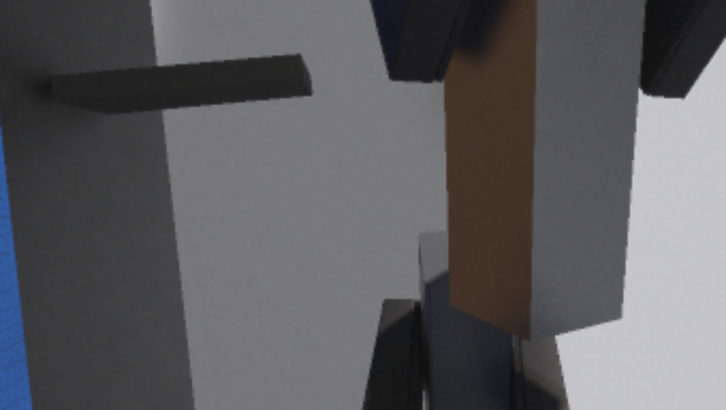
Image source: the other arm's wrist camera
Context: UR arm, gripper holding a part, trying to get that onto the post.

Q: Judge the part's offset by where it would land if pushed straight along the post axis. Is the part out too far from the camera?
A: No
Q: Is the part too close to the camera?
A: Yes.
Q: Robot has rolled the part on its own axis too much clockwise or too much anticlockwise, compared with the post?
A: clockwise
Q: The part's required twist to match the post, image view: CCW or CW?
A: CCW
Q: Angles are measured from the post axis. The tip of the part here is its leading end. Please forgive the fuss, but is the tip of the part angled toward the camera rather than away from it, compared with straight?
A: Yes
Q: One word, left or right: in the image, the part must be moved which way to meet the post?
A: left
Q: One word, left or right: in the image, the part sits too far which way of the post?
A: right
